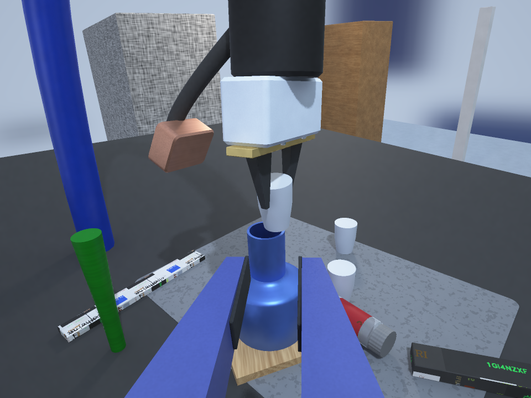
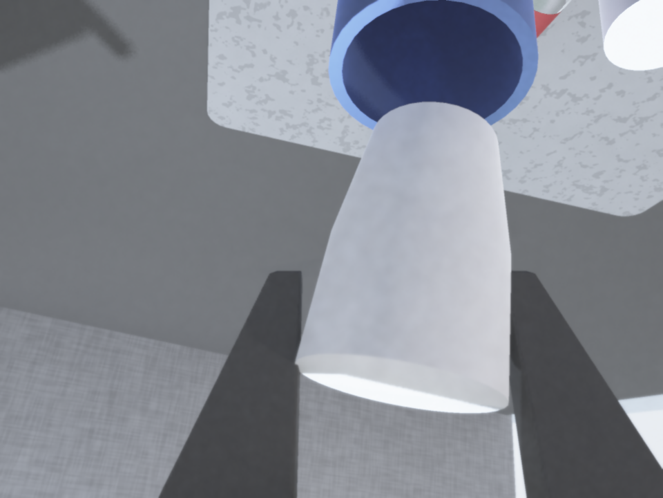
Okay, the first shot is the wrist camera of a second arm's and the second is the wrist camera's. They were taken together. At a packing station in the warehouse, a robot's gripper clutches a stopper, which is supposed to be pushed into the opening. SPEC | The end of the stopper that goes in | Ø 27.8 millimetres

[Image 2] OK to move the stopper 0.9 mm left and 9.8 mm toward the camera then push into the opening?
Not yet. Swing the stopper's tail end 6° right, pivoting on its tip. Then make that move, and push it straight in.
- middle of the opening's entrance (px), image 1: (265,229)
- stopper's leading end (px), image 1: (276,224)
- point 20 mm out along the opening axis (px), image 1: (264,209)
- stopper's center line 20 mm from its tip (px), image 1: (275,204)
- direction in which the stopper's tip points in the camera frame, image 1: [0.07, 0.87, 0.49]
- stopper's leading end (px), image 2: (433,145)
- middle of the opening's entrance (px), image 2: (429,76)
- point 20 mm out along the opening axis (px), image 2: (426,180)
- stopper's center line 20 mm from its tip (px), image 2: (418,247)
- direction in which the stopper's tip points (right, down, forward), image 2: [0.20, -0.89, 0.41]
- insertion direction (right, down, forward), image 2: [0.10, -0.89, 0.44]
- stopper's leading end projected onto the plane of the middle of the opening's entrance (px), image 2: (433,117)
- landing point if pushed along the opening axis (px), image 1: (276,231)
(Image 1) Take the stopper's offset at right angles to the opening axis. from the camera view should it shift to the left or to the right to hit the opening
to the left
